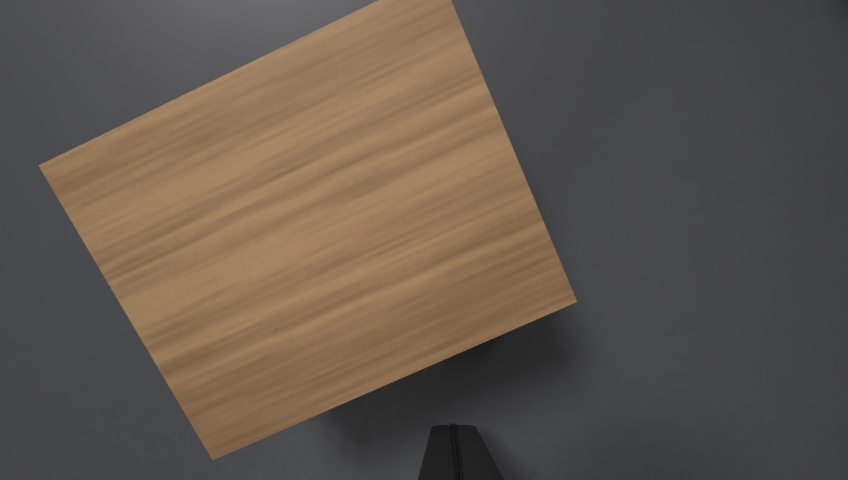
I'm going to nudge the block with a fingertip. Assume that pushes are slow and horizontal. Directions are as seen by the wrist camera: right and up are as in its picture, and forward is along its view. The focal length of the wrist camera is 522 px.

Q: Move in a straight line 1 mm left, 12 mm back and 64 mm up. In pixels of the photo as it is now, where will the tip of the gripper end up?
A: [451, 201]

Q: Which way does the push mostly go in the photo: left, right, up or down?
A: up

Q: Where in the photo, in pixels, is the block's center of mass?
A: [339, 214]

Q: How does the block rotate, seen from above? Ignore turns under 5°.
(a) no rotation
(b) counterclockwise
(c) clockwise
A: b
